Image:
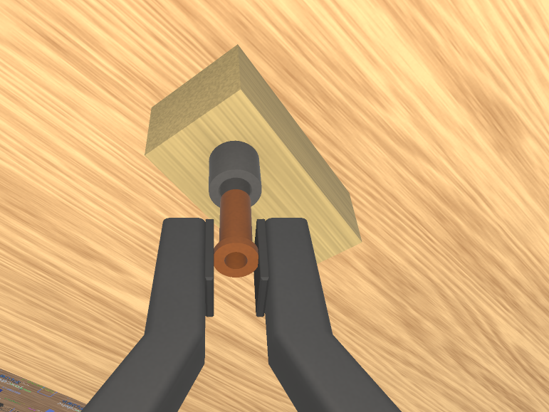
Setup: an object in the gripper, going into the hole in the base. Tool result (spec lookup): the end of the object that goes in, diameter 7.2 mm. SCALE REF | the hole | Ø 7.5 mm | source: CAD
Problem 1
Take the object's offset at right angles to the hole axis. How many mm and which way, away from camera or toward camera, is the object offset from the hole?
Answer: 1.0 mm away from the camera.
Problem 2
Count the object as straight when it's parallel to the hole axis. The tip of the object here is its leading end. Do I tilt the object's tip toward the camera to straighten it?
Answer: Yes.
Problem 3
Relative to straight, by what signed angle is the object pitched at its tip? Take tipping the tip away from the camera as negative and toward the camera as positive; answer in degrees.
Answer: -4°
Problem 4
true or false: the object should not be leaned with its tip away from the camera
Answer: true
